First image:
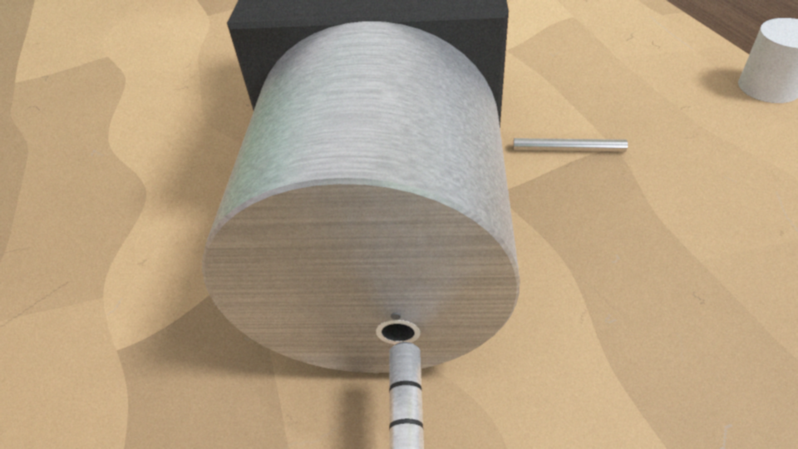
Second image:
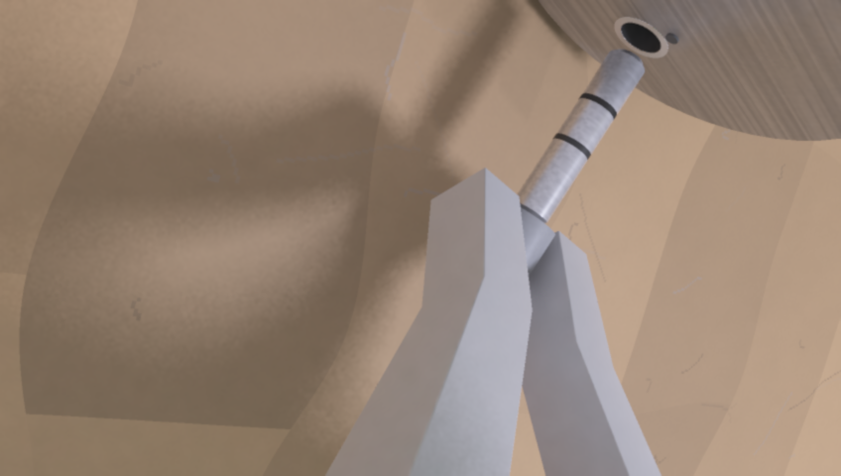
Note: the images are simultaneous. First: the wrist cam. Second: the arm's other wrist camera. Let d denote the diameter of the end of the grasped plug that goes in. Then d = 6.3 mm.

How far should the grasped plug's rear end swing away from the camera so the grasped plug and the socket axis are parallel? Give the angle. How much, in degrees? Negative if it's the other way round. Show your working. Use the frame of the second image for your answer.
Tip at x=629, y=57
20 mm back along its center line: x=560, y=163
If it were straight, that would be at x=559, y=160
The difference has a component of 1.9 px further from the camera
At about 1.91 px/mm, that's 1.9 / 1.91 = 1.0 mm
Its rear end leans asin(1.0 / 20) = 3° that way, so its tip points nearer to the camera
=> -3

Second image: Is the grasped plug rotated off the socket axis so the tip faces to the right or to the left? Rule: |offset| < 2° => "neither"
neither

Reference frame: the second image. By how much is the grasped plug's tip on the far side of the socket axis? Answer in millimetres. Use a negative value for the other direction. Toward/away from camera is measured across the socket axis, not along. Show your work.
The second image: tip at x=629, y=57, socket at x=640, y=37
The first image: tip at x=404, y=347, socket at x=398, y=332
Let g be the gap along the axis, d the offset away from the second image's camera, and s the offset to the right in the second image
s ≈ 0.3 mm
In the second image it looks 3.3 mm out along the axis: 0.88 g + 0.47 d = 3.3
In the first image it looks 1.5 mm across the axis (right is positive): 0.68 d + 0.73 s = 1.5
Solving: g = 2.7 mm, d = 1.9 mm
=> 1.9
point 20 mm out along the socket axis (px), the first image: x=393, y=425
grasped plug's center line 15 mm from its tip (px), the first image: x=406, y=417
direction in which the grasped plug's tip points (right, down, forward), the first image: [-0.02, -0.74, 0.67]
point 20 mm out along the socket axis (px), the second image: x=569, y=141
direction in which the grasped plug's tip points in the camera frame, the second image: [0.55, -0.84, 0.04]
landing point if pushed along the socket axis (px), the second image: x=639, y=43
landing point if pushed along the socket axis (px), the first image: x=405, y=335
